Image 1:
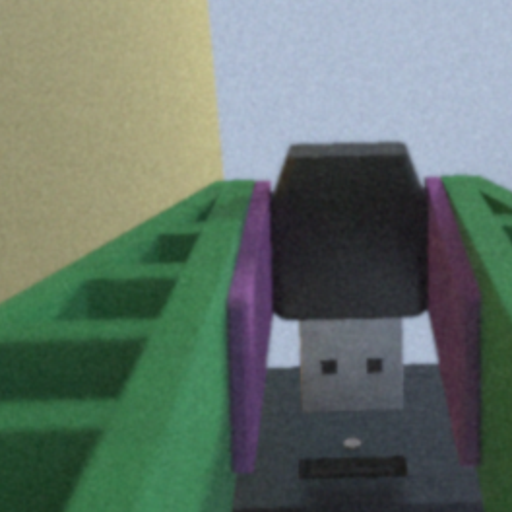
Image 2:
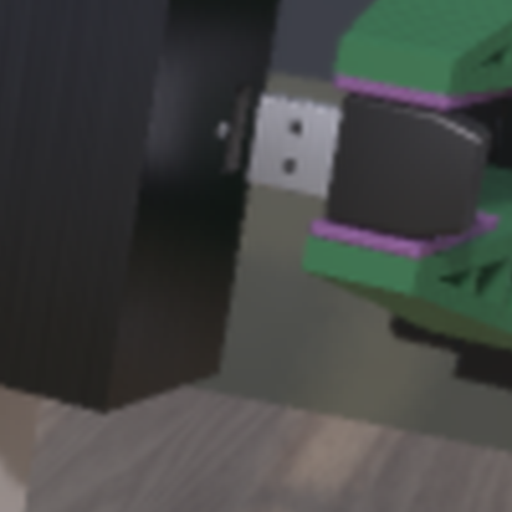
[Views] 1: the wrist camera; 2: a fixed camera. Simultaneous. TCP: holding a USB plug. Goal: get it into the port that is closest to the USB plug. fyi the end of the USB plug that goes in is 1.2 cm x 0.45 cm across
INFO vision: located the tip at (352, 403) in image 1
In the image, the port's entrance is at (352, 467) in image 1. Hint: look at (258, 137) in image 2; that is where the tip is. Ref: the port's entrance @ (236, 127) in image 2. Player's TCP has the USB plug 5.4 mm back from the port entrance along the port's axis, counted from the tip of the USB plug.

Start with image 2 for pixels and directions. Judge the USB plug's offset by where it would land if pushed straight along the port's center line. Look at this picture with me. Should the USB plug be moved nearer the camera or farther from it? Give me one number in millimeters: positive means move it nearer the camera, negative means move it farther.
-5 mm
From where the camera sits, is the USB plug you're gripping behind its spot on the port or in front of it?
In front
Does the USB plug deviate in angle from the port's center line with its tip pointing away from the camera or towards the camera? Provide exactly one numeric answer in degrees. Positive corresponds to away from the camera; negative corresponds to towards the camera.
-3
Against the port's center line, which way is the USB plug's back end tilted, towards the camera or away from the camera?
Away
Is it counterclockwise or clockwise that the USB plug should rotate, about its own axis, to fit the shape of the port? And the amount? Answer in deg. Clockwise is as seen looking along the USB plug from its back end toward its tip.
0°
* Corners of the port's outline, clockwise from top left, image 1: (299, 458), (405, 455), (408, 476), (297, 479)
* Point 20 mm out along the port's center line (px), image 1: (349, 297)
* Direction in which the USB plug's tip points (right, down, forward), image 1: [0.01, 0.99, 0.15]
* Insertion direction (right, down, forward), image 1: [0.02, 0.99, 0.10]
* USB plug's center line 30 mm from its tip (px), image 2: (469, 181)
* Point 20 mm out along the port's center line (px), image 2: (370, 156)
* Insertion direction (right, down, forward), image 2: [-0.89, -0.23, 0.39]
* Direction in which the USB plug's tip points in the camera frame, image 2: [-0.91, -0.23, 0.35]
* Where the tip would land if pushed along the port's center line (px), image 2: (222, 129)
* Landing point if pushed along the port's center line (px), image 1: (352, 447)
